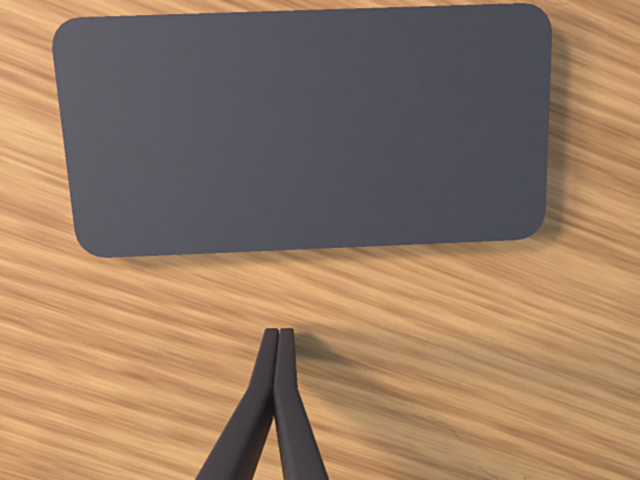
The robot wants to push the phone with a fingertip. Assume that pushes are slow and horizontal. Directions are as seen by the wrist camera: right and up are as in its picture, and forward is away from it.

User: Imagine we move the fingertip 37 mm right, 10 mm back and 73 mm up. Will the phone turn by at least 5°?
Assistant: Yes.
